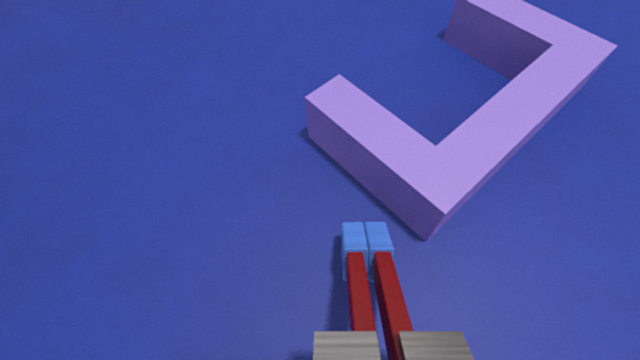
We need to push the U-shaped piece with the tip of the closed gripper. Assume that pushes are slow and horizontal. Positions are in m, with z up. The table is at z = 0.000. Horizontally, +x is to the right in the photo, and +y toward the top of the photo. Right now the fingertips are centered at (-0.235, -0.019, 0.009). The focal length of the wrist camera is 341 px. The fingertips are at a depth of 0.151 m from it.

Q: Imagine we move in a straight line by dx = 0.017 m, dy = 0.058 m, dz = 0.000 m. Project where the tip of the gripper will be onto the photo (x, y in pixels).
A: (388, 133)

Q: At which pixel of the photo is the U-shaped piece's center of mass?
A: (474, 103)

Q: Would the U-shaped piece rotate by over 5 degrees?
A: Yes.
